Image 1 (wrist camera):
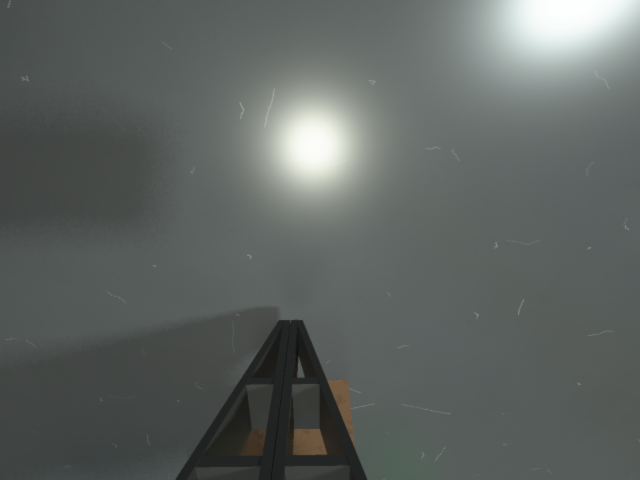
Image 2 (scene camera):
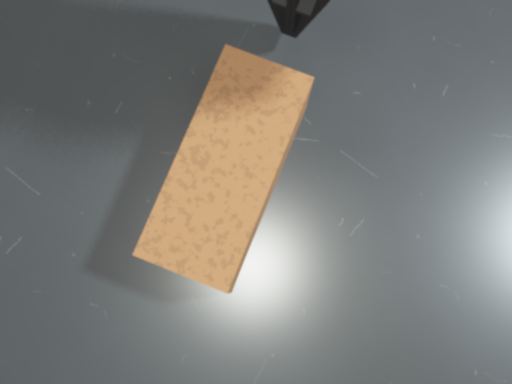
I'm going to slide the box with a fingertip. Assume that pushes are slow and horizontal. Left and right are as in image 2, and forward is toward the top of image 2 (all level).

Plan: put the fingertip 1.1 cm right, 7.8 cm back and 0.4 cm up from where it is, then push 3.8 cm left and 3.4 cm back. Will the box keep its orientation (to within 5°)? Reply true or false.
false
